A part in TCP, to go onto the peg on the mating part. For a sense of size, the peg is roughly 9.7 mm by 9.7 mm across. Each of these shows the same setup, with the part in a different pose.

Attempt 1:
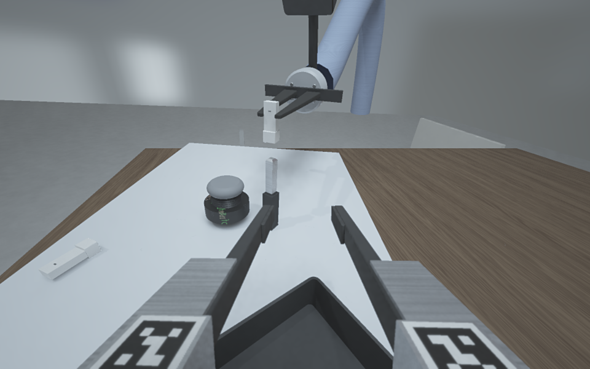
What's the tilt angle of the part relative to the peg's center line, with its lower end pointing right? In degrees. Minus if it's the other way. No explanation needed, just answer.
0.9

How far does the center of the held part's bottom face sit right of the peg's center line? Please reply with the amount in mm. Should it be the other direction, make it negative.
-0.8
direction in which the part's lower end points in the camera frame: [-0.05, 0.88, 0.47]

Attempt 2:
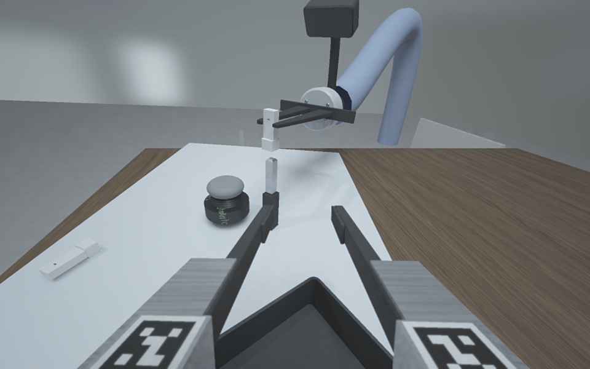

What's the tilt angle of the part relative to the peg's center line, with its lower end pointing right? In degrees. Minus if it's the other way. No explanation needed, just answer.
0.0

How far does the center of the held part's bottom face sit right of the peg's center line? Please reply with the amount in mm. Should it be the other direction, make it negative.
-1.5
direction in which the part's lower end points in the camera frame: [-0.07, 0.87, 0.48]

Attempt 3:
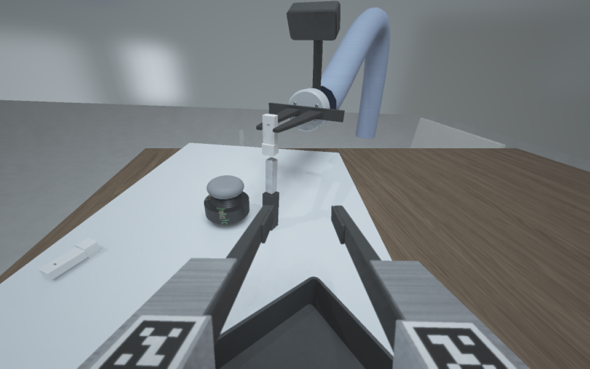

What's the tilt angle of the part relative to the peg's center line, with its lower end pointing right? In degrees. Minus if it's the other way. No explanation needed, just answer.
1.4

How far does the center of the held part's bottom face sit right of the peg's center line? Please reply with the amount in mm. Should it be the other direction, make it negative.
-1.5
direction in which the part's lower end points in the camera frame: [-0.04, 0.88, 0.47]

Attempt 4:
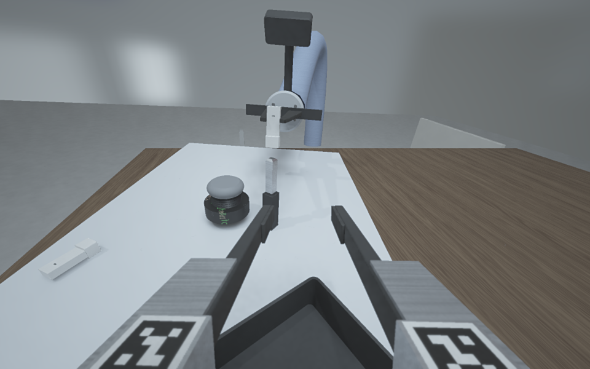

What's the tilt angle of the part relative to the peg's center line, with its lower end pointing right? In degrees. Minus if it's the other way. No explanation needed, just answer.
-0.8

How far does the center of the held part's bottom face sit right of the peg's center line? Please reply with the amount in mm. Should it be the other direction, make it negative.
0.9
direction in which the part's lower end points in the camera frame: [-0.07, 0.92, 0.38]

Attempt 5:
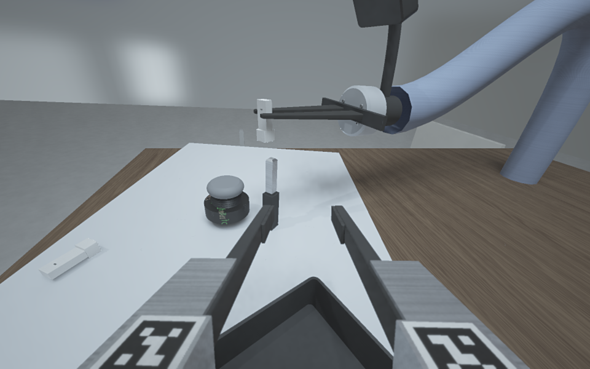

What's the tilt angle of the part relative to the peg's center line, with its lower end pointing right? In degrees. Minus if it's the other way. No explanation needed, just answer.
2.7

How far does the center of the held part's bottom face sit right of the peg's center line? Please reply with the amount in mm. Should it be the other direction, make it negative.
-6.7
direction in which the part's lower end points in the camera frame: [-0.02, 0.89, 0.46]

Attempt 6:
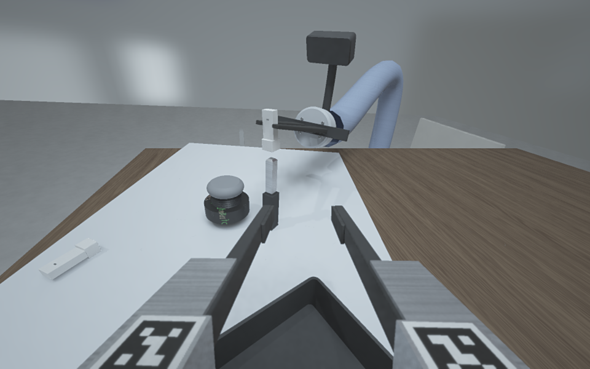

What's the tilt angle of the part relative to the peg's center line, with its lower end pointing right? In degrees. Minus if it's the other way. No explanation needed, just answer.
2.9

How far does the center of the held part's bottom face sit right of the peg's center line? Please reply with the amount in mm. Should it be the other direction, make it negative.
-0.9
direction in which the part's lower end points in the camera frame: [-0.02, 0.89, 0.46]

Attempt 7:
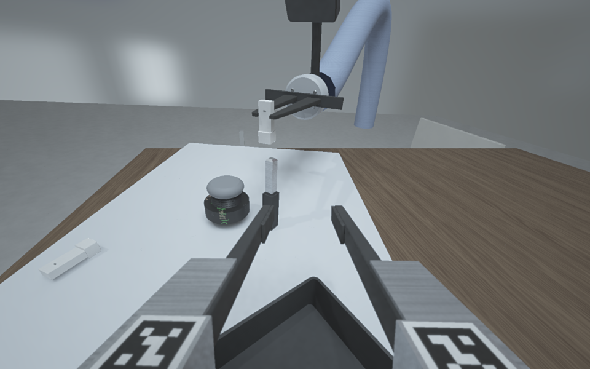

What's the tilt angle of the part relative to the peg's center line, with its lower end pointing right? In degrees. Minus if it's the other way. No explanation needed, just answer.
2.1

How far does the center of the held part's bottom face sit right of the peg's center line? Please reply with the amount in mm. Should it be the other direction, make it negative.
-5.1
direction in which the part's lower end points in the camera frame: [-0.03, 0.87, 0.49]

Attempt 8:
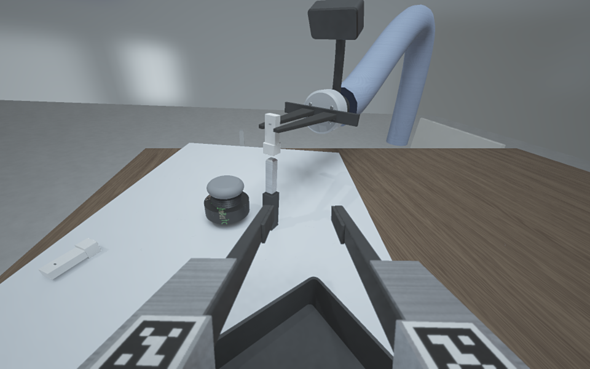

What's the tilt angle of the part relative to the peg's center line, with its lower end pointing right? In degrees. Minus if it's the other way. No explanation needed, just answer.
0.0

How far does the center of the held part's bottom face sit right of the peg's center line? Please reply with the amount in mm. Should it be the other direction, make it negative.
0.0
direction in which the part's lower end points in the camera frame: [-0.07, 0.87, 0.48]
